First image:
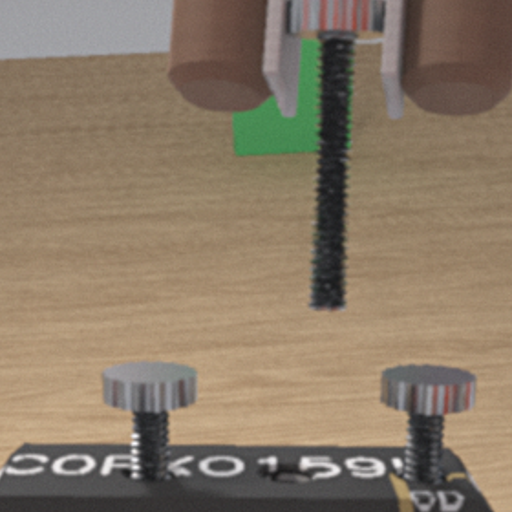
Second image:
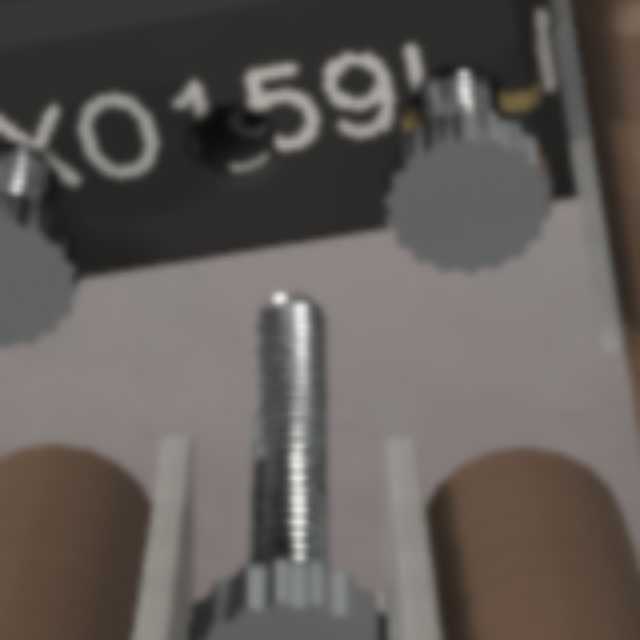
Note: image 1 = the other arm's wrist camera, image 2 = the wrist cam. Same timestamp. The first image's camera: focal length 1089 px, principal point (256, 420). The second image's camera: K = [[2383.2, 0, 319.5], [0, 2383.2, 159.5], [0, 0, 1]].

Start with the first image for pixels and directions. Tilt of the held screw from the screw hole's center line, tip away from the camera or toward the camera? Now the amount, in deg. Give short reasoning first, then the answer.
If it were straight, the held screw would be seen about 80° from end-on
It's seen about 82° from end-on
Its tail end leans 82 - 80 = 2° away from the camera, so its tip points toward the camera
Final answer: Toward, 2°
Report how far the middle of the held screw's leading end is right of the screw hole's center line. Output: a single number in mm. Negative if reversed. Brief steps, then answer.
Tip at (327, 308), screw hole at (287, 472)
Gap along the axis ≈ 21.6 mm
Pushed straight in, it lands at (322, 475)
Its miss has a component of 34.7 px right
Scale that way ≈ 7.79 px/mm
Offset = 34.7 / 7.79 = 4.5 mm
Final answer: 4.5
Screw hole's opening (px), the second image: (234, 145)
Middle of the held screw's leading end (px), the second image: (291, 320)
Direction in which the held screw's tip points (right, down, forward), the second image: [0.00, -0.52, 0.85]
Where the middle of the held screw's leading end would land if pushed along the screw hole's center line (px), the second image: (292, 148)
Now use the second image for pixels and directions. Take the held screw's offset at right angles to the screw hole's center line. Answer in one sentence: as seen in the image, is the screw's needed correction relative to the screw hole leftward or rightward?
Its needed correction is leftward.
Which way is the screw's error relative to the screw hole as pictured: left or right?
Right
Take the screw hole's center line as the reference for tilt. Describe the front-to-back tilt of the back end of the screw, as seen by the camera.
Leaning toward the camera
